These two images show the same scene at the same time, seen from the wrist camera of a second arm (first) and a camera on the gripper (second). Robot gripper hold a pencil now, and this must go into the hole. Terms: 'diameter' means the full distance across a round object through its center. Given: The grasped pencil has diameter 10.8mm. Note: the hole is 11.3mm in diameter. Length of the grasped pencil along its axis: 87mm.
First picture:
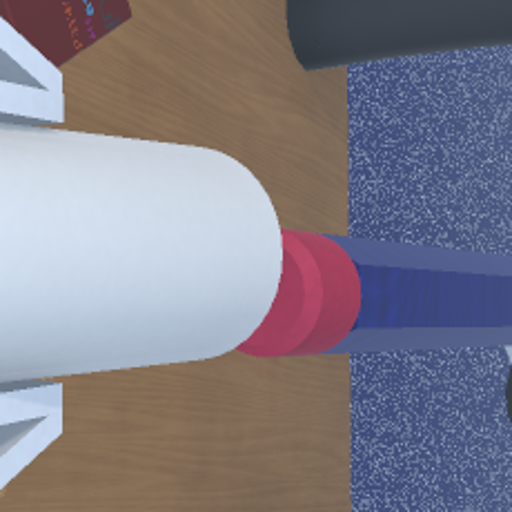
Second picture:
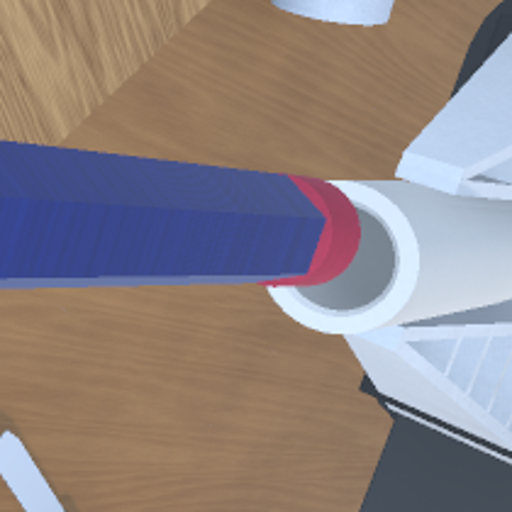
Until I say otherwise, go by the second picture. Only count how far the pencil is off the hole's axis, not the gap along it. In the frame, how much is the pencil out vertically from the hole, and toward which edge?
2.8 mm, toward the top edge
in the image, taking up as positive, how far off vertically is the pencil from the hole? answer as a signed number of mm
+2.8 mm
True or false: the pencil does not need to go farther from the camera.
False
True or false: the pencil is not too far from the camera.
True
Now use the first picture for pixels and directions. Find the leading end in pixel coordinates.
(254, 291)
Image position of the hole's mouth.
(186, 253)
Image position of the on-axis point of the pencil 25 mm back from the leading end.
(389, 296)
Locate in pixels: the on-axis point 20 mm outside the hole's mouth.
(317, 253)
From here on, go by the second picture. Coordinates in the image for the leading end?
(306, 231)
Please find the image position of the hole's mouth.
(334, 257)
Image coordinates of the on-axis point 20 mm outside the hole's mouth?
(249, 265)
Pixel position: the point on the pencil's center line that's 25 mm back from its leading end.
(183, 225)
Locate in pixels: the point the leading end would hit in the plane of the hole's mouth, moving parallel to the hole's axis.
(345, 229)
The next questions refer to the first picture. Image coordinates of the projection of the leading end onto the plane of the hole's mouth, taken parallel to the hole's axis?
(186, 294)
